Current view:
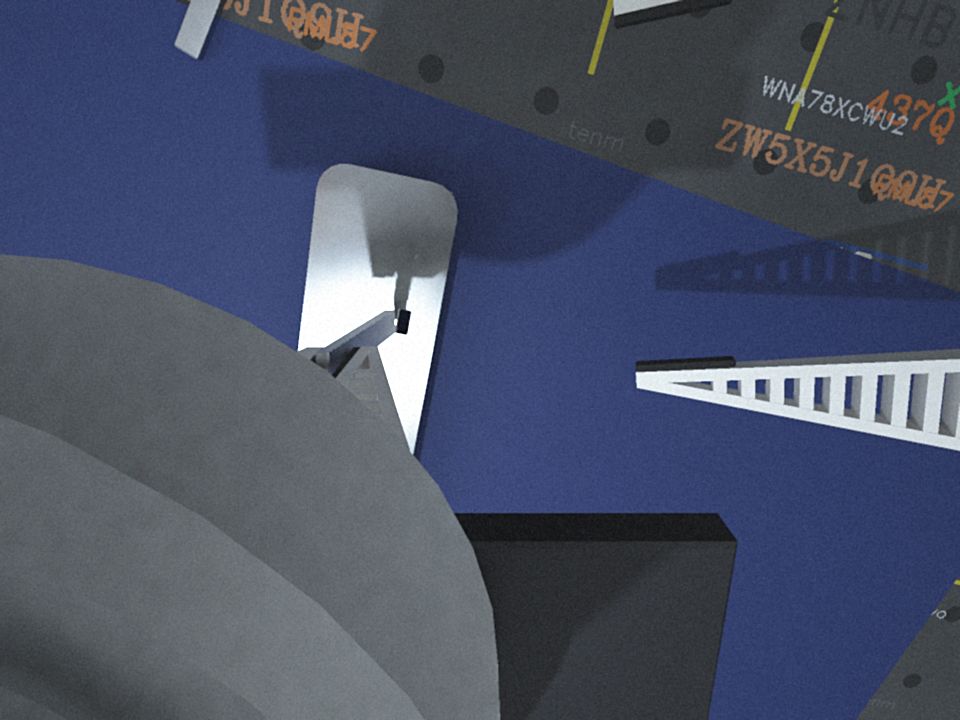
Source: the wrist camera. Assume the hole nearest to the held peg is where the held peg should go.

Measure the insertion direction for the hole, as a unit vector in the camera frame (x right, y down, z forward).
[0.00, -0.30, 0.95]
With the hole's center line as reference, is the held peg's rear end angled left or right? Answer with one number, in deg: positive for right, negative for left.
-10
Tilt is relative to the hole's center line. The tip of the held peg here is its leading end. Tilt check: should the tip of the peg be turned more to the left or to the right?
left
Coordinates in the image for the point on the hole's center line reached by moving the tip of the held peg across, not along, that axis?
(400, 327)
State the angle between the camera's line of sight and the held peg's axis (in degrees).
23
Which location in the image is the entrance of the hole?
(403, 322)
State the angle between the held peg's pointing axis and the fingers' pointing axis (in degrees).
10
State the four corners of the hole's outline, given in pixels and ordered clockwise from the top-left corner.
(399, 309), (410, 311), (407, 334), (395, 332)
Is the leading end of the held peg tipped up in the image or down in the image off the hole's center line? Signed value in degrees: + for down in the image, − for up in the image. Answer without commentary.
0
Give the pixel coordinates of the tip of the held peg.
(390, 321)
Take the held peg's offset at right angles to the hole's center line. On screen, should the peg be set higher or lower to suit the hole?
lower
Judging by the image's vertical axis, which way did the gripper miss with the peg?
Up
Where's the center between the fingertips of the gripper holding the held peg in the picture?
(343, 353)
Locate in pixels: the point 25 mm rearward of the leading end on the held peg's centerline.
(364, 339)
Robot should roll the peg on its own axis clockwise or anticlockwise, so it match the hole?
clockwise
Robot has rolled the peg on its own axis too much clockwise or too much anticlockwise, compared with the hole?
anticlockwise
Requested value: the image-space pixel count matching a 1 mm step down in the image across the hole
2.7
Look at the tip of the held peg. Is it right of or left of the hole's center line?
Left
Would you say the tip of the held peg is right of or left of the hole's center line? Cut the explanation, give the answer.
Left
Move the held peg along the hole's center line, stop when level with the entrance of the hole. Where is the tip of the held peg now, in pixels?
(393, 316)
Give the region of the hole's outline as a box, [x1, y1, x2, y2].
[395, 309, 410, 334]
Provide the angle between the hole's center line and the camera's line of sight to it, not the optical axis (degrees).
15
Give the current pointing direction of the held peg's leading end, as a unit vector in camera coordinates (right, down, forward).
[0.17, -0.29, 0.94]
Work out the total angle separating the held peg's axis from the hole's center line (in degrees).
10
